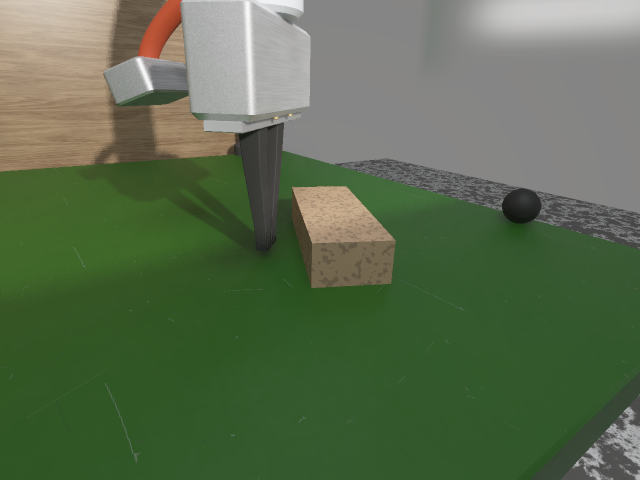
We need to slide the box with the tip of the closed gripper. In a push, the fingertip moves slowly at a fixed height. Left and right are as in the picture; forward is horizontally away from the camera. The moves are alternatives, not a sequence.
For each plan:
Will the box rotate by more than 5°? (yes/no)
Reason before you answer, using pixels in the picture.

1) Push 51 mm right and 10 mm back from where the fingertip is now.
Center of mass: [332, 226]
Path: [266, 245] to [331, 251]
Looking along the push, its line passes 31 mm right of the center of mass.
Pushing on the right turns it counterclockwise.
Answer: yes

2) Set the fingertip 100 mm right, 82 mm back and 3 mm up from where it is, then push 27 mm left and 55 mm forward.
Center of mass: [332, 226]
Path: [420, 298] to [363, 258]
Looking along the push, its line passes 2 mm left of the center of mass.
That leaves almost no lever to turn it.
Answer: no

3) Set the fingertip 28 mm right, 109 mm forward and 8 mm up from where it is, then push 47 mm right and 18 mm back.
Center of mass: [332, 226]
Path: [306, 199] to [353, 205]
Looking along the push, its line passes 74 mm left of the center of mass.
Pushing on the left turns it clockwise.
Answer: yes
